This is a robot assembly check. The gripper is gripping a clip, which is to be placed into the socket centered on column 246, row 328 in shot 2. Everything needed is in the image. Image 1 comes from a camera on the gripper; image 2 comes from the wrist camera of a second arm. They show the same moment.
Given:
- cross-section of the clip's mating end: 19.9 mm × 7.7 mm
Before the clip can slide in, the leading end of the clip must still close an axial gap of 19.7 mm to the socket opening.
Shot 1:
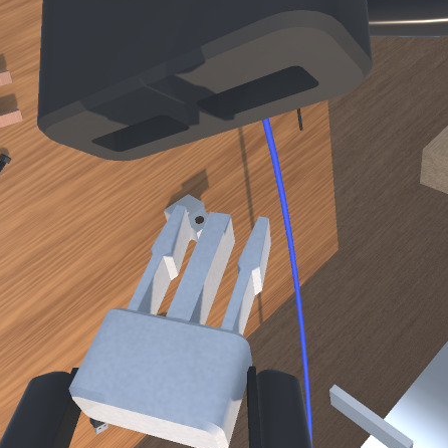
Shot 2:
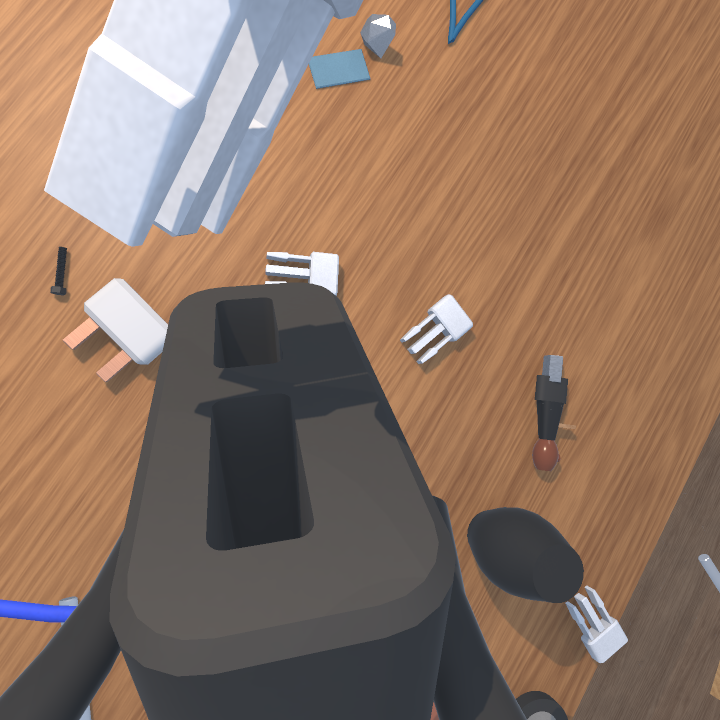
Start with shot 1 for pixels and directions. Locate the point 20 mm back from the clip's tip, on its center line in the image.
x=188, y=314
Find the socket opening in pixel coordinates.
x=139, y=134
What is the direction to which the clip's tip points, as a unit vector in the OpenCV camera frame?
[0.29, -0.76, 0.59]
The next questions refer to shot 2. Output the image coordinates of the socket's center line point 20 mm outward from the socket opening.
x=229, y=177
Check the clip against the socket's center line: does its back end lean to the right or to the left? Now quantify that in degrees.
Right, 32°
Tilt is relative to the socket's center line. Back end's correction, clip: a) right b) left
b
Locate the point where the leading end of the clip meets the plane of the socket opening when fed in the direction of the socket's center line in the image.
x=184, y=393
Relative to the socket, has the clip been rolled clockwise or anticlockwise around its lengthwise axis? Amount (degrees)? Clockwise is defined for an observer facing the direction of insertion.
Clockwise, 24°
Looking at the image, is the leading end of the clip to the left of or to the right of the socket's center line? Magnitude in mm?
Left, 8 mm
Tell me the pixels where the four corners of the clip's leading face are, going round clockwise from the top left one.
x=41, y=189, x=162, y=193, x=223, y=233, x=130, y=246
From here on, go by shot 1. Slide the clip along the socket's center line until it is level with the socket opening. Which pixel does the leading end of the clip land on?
x=220, y=127
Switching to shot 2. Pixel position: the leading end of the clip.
x=149, y=215
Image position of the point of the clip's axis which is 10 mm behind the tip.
x=195, y=112
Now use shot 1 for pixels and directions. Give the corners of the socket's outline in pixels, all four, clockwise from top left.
x=88, y=141, x=163, y=113, x=192, y=128, x=118, y=152
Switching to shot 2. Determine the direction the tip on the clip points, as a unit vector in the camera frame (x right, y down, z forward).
[-0.53, 0.78, 0.33]
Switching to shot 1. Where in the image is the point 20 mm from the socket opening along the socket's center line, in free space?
x=138, y=232
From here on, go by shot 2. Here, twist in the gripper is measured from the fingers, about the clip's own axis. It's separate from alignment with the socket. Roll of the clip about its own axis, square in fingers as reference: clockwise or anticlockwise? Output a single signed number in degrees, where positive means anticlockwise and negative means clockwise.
+6
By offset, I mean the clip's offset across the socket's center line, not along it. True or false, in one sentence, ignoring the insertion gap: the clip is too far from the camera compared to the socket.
False, it is not too far from the camera.
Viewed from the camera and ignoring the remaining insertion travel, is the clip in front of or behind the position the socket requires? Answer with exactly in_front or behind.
in_front
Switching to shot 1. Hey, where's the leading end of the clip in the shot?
x=223, y=225
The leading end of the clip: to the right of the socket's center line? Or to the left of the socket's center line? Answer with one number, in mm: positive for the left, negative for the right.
-16
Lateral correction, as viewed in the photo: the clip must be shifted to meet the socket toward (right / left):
Left
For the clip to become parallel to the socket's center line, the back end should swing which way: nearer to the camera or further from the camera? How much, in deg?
Further, 26°
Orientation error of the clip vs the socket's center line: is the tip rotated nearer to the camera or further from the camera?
Further
